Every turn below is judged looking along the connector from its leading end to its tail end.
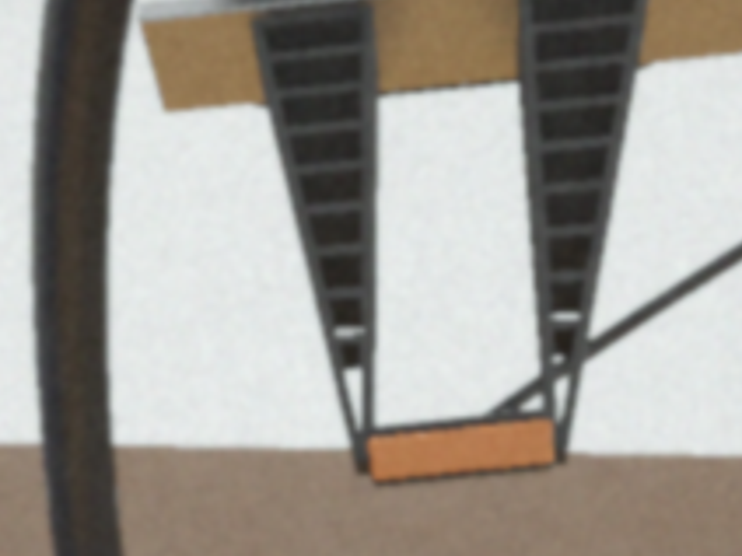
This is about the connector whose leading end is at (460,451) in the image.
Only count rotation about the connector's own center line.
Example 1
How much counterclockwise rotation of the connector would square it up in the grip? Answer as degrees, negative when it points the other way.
-3
